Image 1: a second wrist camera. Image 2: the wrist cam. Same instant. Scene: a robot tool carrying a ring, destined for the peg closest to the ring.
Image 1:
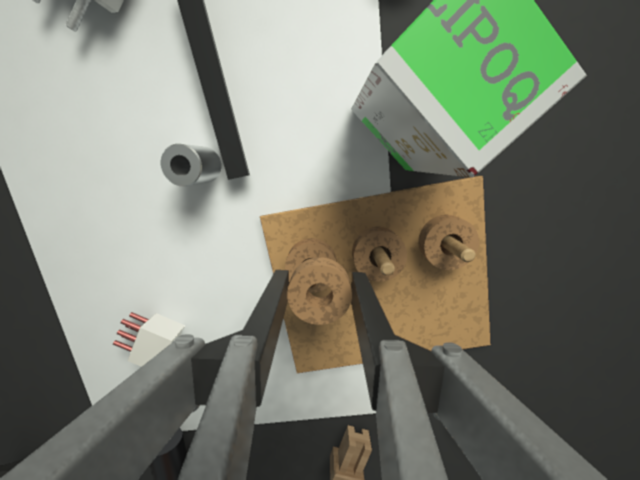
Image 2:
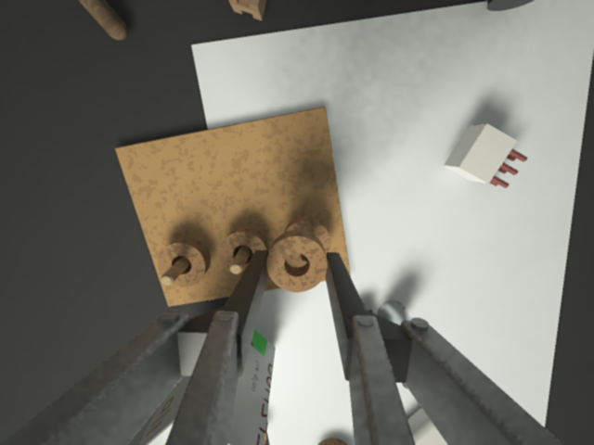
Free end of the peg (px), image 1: (309, 282)
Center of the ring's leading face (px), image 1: (319, 285)
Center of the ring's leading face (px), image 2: (297, 256)
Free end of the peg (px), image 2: (307, 256)
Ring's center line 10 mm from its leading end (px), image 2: (296, 264)
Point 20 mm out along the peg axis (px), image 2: (308, 273)
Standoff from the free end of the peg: 1 mm
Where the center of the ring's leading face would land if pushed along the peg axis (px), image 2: (297, 255)
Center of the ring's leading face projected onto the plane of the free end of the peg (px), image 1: (319, 284)

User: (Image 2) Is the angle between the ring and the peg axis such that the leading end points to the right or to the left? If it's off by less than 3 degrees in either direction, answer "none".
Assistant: none

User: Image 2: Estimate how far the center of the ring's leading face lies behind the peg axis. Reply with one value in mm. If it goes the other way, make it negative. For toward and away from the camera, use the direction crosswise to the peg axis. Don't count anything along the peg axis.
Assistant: -1

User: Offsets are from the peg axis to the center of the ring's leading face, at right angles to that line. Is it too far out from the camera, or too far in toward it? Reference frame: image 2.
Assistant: Too far in toward the camera, 1 mm.
